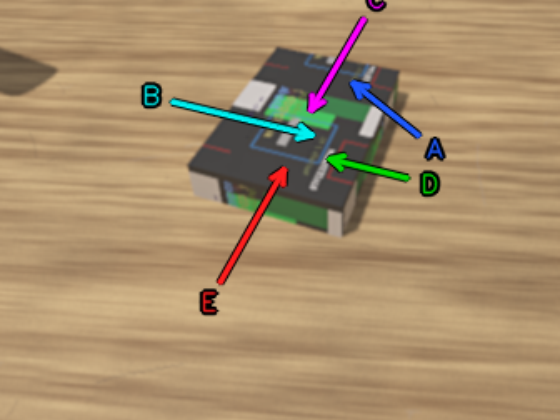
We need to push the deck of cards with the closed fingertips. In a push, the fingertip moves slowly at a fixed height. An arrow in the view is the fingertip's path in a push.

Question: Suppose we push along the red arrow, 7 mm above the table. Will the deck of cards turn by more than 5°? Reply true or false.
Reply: false
